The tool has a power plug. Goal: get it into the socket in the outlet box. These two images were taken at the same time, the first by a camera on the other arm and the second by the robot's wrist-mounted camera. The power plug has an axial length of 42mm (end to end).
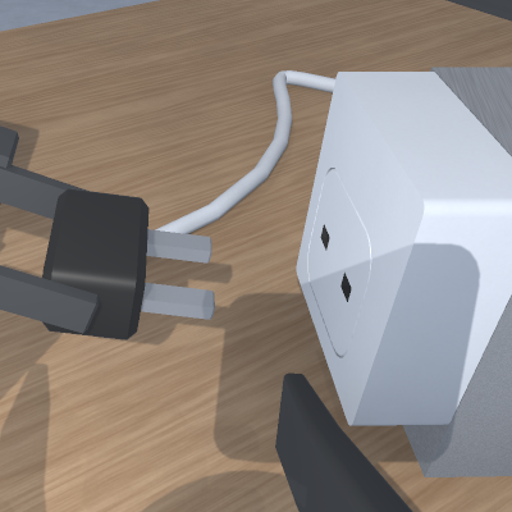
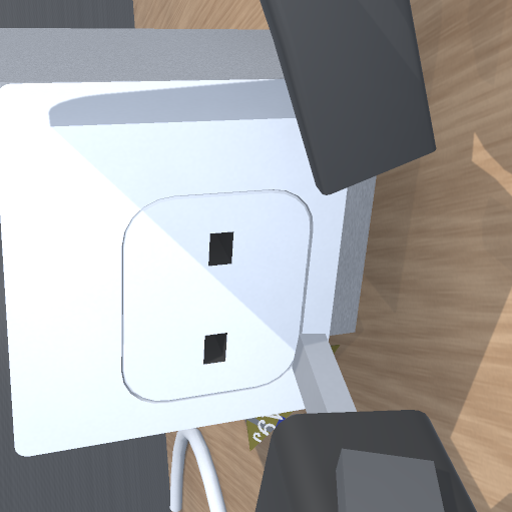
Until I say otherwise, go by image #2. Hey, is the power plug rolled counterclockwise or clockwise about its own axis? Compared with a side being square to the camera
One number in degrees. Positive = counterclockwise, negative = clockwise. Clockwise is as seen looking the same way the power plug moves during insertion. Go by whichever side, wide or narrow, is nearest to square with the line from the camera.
-23

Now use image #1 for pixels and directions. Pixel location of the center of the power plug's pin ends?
(211, 276)

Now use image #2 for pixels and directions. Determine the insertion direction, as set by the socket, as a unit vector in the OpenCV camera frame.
[-0.32, -0.37, 0.87]

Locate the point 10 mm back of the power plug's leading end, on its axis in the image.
(310, 455)

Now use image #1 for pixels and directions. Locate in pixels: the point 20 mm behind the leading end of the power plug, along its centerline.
(134, 267)

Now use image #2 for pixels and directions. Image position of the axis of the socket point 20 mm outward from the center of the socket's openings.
(247, 365)

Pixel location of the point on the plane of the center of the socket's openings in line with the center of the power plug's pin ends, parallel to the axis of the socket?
(239, 296)

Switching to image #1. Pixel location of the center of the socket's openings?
(335, 261)

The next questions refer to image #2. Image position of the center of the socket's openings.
(218, 300)

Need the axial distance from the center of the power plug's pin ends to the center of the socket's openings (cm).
3.12 cm

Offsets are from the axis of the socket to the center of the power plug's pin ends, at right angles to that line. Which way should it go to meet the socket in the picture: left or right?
Left

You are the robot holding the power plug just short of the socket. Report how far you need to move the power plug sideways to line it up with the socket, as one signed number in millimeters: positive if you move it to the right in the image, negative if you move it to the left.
-4.0 mm

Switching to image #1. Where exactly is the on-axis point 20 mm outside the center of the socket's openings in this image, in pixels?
(257, 261)

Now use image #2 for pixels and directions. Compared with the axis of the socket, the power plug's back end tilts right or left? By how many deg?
Left, 7°

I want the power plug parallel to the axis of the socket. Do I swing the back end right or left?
Right

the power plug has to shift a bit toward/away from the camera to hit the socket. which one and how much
toward, 1.4 mm

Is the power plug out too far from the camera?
Yes

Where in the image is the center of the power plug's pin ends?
(294, 404)

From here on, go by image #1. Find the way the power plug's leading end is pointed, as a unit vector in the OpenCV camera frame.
[0.99, 0.11, 0.05]

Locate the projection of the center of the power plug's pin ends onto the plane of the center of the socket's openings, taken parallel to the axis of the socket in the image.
(332, 275)

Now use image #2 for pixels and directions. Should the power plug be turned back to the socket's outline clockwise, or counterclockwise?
counterclockwise
